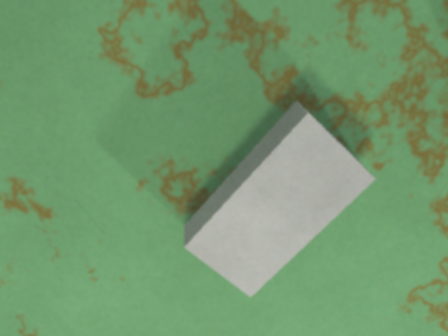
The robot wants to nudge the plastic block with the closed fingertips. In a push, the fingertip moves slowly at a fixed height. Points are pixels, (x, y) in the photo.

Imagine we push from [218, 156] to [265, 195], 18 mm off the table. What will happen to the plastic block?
It slides along with almost no turn.
